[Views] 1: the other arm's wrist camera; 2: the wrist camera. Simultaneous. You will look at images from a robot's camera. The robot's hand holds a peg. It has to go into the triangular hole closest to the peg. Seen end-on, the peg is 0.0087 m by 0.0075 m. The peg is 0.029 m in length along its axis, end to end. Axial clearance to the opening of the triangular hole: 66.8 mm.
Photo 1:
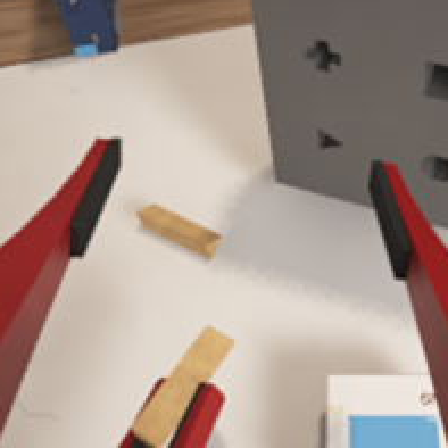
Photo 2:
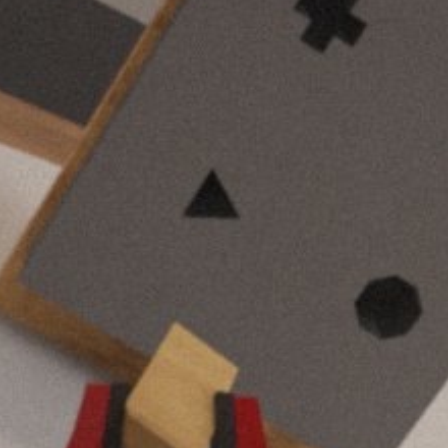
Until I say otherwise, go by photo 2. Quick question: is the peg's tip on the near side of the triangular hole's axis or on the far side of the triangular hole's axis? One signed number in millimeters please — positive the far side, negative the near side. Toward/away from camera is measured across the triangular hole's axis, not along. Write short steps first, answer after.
Photo 2: tip at [194, 361], triangular hole at [211, 201]
Photo 1: tip at [222, 337], triangular hole at [327, 140]
Let g be the gap along the axis, d the offset away from photo 2's camera, and s the offset to the right in photo 2
s ≈ -2.5 mm
In photo 2 it looks 17.7 mm out along the axis: 0.27 g + 0.96 d + 0.02 s = 17.7
In photo 1 it looks 53.9 mm out along the axis: 0.79 g + 0.38 d - 0.48 s = 53.9
Solving: g = 66.9 mm, d = -0.3 mm
Answer: -0.3

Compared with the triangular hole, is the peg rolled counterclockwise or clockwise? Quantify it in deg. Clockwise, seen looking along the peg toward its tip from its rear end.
counterclockwise, 26°

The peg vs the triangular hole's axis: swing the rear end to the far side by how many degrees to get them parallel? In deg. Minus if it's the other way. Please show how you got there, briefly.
Tip at [194, 361]
20 mm back along its center line: [164, 420]
If it were straight, that would be at [193, 438]
The difference has a component of 17.6 px to the near side
At about 9.26 px/mm, that's 17.6 / 9.26 = 1.9 mm
Its rear end leans asin(1.9 / 20) = 5° that way, so its tip points to the far side
Answer: +5

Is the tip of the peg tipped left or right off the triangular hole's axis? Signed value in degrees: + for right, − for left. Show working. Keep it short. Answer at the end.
Tip at [194, 361]
20 mm back along its center line: [164, 420]
If it were straight, that would be at [193, 438]
The difference has a component of 29.3 px left
At about 10.26 px/mm, that's 29.3 / 10.26 = 2.9 mm
Its rear end leans asin(2.9 / 20) = 8° that way, so its tip points right
Answer: +8
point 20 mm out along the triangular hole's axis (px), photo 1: [302, 191]
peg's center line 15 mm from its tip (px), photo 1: [185, 389]
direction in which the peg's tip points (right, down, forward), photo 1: [0.50, -0.64, 0.58]
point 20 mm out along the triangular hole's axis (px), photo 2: [212, 239]
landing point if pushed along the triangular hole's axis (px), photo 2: [195, 197]
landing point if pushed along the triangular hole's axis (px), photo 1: [319, 140]

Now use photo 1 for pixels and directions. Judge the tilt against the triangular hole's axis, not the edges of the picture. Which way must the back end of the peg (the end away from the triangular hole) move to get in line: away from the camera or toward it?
Toward it
